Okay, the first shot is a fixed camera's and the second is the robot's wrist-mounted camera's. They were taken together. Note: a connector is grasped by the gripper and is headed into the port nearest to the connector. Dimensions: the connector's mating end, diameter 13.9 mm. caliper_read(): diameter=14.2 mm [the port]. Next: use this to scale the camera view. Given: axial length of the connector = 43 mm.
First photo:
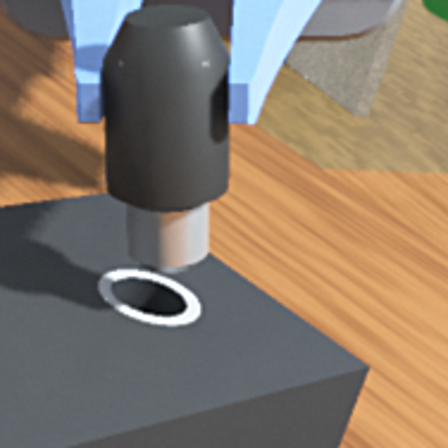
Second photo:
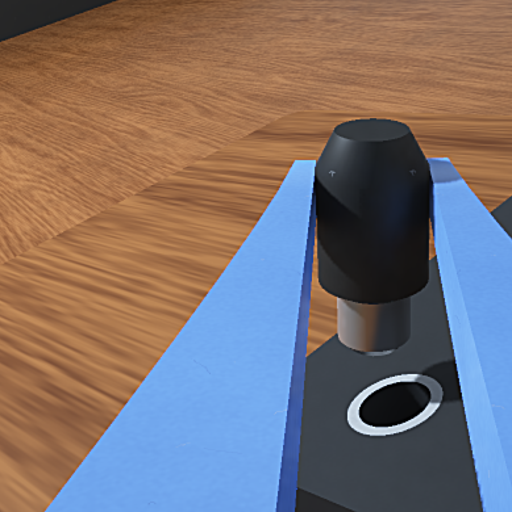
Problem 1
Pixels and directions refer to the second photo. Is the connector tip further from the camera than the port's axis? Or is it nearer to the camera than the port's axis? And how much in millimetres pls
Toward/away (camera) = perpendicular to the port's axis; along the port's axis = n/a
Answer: further, 5.9 mm
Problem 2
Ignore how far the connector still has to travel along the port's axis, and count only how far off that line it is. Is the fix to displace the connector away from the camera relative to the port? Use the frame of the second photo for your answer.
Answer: No
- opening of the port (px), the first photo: [149, 296]
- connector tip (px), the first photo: [167, 261]
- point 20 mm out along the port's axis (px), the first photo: [179, 197]
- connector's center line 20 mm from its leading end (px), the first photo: [167, 151]
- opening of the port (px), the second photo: [394, 403]
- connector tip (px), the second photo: [374, 342]
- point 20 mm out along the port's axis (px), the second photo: [365, 313]
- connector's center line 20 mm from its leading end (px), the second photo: [373, 247]
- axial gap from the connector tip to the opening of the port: 10.4 mm
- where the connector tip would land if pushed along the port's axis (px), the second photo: [389, 388]
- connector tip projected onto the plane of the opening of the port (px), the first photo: [151, 313]
